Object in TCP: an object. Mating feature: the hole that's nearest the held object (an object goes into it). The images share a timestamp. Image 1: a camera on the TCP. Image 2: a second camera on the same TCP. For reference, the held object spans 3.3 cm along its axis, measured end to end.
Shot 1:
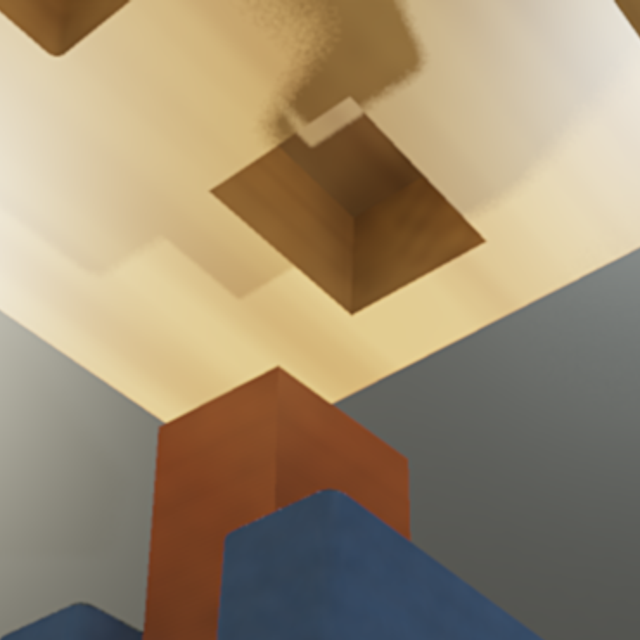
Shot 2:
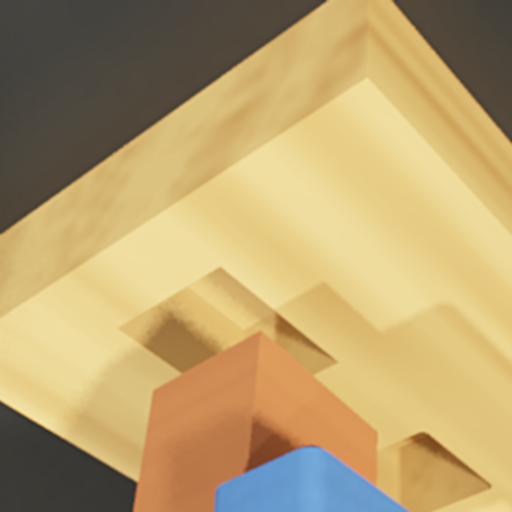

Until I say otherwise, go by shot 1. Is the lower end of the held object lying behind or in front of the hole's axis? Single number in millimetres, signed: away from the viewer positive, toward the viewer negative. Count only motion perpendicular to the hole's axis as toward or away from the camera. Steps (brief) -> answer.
Shot 1: tip at (286, 438), hole at (350, 216)
Shot 2: tip at (267, 407), hole at (230, 345)
Let g be the gap along the axis, d the offset away from shot 1's camera, and s the offset to the right in shot 1
s ≈ -4.3 mm
In shot 1 it looks 16.6 mm out along the axis: 0.69 g + 0.73 d + 0.02 s = 16.6
In shot 2 it looks 4.9 mm out along the axis: 0.77 g - 0.64 d + 0.05 s = 4.9
Solving: g = 14.4 mm, d = 9.3 mm
Answer: 9.3
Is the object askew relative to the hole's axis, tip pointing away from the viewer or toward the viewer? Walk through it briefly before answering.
If it were straight, the object would be seen about 53° from end-on
It's seen about 56° from end-on
Its tail end leans 56 - 53 = 3° away from the viewer, so its tip points toward the viewer
Answer: Toward
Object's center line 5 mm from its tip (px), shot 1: (284, 493)
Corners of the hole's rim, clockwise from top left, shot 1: (208, 191), (349, 96), (487, 241), (351, 316)
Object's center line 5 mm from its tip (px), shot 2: (263, 453)
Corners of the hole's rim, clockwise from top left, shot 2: (116, 328), (220, 266), (339, 362), (238, 413)
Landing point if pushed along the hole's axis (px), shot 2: (274, 281)
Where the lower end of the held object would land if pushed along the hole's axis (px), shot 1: (293, 299)
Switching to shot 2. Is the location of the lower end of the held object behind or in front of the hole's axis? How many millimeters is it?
In front, 9.6 mm
